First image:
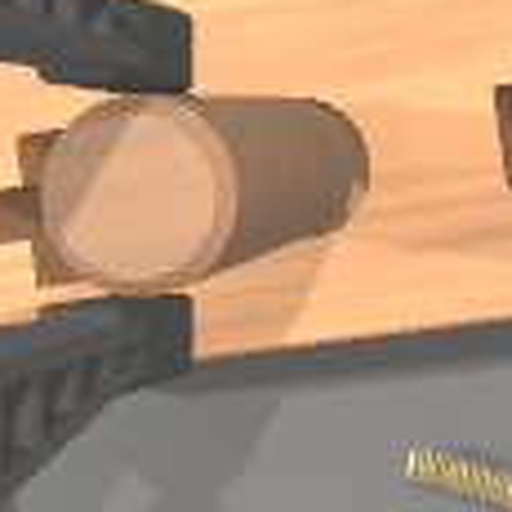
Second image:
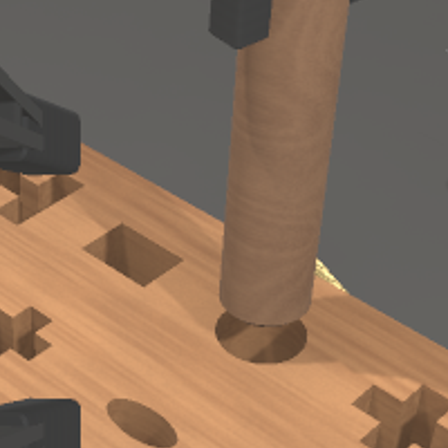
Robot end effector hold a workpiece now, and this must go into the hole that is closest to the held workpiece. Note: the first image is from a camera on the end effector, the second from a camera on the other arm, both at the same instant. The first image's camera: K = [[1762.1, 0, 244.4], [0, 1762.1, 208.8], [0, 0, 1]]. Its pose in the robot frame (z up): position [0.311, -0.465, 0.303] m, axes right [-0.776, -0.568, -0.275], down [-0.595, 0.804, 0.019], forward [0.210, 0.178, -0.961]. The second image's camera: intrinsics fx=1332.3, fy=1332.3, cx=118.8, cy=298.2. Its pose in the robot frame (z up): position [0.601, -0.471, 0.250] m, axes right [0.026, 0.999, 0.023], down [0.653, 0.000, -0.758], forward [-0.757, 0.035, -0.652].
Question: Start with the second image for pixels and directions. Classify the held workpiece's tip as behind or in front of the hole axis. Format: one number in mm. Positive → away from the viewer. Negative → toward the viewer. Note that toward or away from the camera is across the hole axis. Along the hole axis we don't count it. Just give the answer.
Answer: 0.0

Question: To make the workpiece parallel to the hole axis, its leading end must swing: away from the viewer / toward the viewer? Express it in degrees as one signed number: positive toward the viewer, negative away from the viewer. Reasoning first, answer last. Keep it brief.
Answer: If it were straight, the workpiece would be seen about 50° from end-on
It's seen about 54° from end-on
Its tail end leans 54 - 50 = 4° away from the viewer, so its leading end points toward the viewer
Answer: -4
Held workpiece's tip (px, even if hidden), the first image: [286, 168]
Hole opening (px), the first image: [300, 168]
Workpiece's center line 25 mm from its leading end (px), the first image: [251, 174]
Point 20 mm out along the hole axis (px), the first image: [266, 168]
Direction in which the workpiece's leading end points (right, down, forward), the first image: [0.22, -0.06, 0.97]
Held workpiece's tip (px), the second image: [264, 304]
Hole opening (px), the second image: [261, 332]
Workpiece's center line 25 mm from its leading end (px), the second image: [273, 214]
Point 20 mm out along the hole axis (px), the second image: [269, 268]
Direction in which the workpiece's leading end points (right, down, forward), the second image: [-0.02, 0.80, 0.60]
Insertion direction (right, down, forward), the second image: [-0.02, 0.76, 0.65]
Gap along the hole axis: 8.9 mm
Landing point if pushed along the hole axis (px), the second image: [260, 332]
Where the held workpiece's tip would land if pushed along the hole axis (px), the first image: [301, 168]

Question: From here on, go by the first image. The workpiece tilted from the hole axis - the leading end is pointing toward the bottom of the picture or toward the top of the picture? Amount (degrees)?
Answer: 2° up

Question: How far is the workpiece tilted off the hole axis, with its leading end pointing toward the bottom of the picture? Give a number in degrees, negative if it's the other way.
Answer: -2
